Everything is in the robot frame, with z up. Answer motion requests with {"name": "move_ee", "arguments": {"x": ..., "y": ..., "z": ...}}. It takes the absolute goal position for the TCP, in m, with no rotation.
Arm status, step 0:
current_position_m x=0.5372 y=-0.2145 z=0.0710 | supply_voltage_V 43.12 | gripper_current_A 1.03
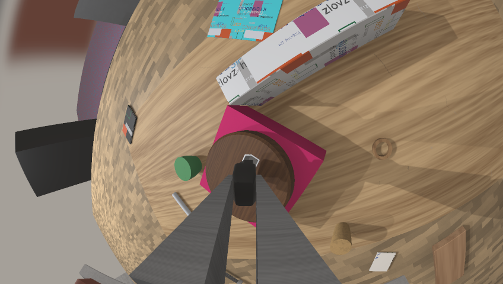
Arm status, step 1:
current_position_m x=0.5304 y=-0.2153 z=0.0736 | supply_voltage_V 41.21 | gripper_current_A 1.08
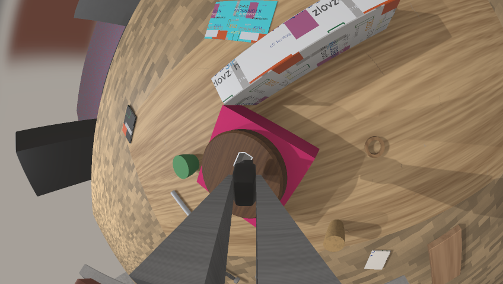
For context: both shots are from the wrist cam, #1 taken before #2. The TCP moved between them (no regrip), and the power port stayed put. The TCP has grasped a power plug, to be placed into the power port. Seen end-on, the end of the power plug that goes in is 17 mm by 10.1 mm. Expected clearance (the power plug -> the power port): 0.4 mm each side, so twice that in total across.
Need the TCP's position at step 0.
x=0.5372 y=-0.2145 z=0.0710
